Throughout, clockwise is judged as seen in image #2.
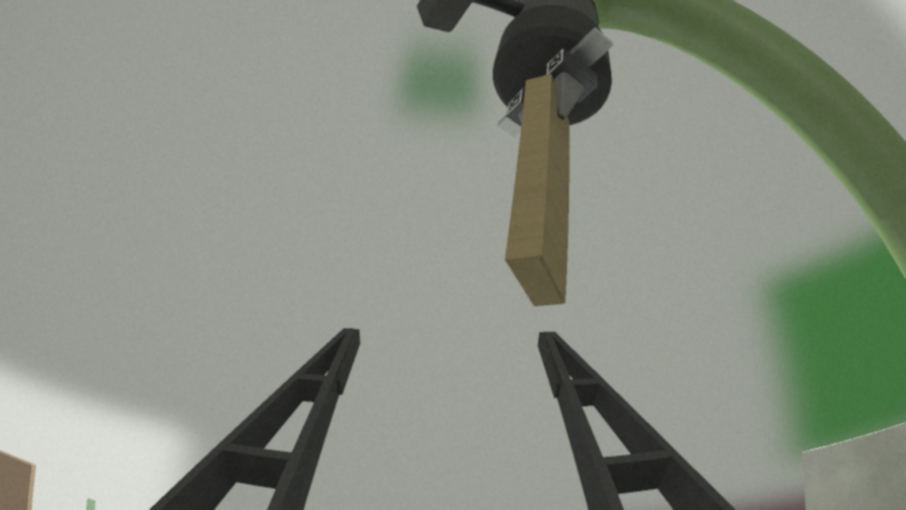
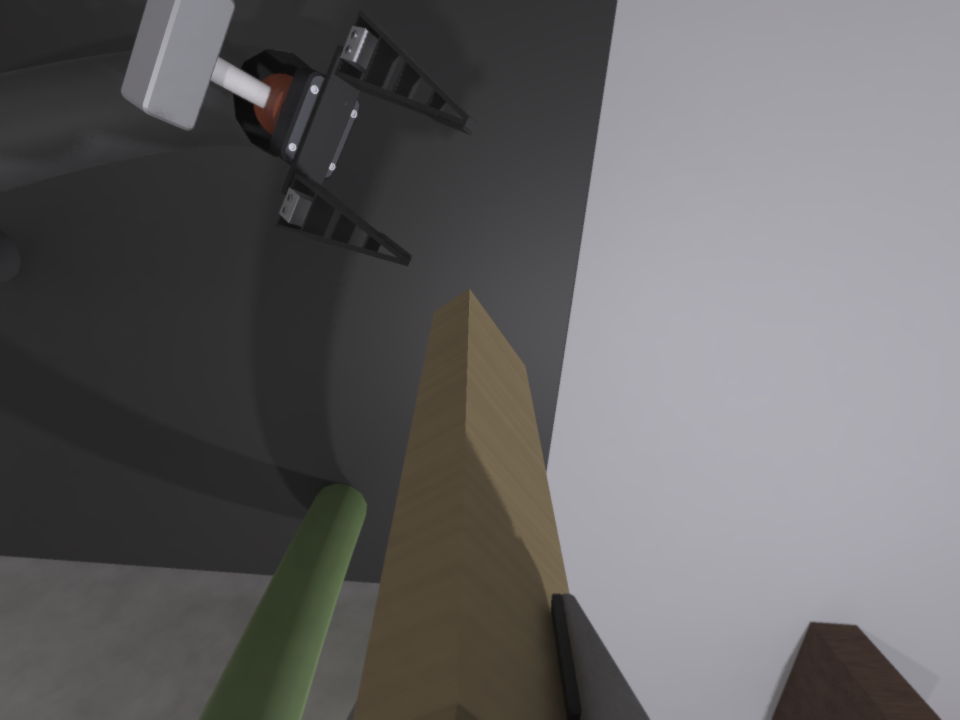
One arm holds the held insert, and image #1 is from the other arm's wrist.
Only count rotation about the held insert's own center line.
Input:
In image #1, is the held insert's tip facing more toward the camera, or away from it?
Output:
Toward
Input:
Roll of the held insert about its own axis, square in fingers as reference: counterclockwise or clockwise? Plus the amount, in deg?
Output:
Counterclockwise, 32°
